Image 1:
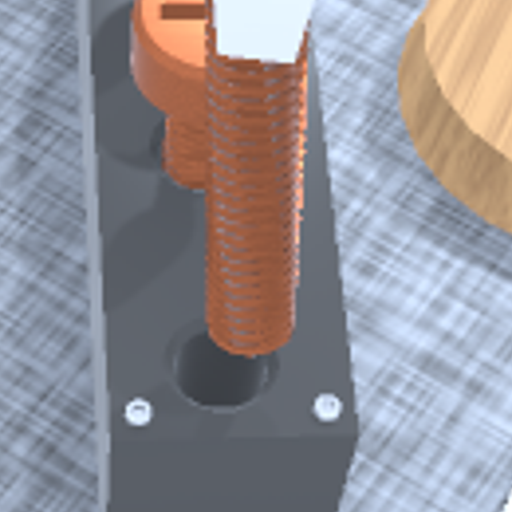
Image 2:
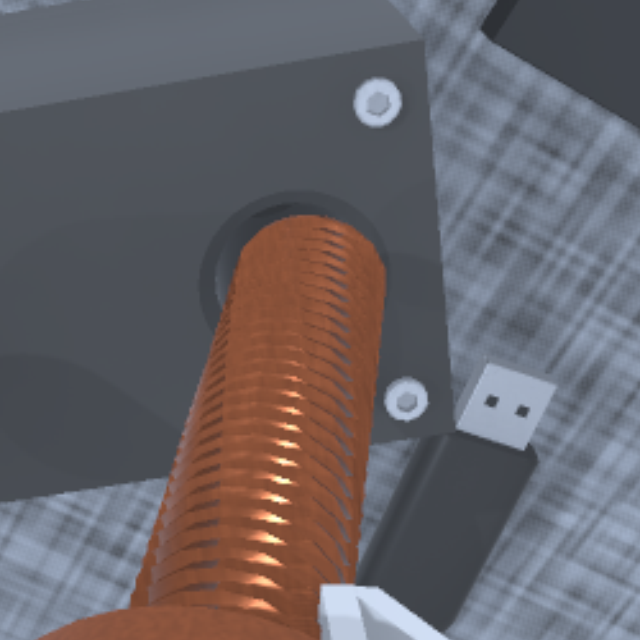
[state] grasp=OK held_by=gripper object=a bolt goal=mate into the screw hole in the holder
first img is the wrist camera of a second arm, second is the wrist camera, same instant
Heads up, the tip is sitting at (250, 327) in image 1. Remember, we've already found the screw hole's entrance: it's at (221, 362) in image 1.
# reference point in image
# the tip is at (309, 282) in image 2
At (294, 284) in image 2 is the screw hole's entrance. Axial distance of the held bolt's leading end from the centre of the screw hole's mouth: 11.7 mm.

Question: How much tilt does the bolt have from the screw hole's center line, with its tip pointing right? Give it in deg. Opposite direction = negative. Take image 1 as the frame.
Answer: 6.0

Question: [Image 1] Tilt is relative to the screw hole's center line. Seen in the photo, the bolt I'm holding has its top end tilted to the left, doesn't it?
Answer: Yes

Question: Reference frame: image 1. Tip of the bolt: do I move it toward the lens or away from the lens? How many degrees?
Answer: Away from the lens, 11.1°

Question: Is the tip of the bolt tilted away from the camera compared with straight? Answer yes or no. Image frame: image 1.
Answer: no

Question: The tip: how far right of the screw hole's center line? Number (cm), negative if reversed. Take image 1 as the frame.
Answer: 0.4

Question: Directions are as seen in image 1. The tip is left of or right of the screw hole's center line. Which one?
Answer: right

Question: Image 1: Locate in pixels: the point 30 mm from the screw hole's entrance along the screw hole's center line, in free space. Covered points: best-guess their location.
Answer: (235, 257)

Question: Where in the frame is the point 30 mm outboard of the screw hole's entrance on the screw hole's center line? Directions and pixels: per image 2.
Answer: (327, 394)

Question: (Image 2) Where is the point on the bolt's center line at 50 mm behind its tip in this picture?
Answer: (250, 566)

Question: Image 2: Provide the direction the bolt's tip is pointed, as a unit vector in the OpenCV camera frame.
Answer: [0.18, -0.54, 0.82]

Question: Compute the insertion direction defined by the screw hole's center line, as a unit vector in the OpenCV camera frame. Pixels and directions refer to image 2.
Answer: [-0.02, -0.46, 0.89]

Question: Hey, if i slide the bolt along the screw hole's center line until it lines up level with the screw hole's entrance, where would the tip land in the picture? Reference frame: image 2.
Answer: (298, 246)

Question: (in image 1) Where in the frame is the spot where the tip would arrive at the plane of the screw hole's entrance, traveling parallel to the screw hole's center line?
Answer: (244, 366)

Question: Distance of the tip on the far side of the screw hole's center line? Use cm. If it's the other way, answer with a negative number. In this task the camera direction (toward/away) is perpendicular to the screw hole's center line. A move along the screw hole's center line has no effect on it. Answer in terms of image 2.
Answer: -0.4
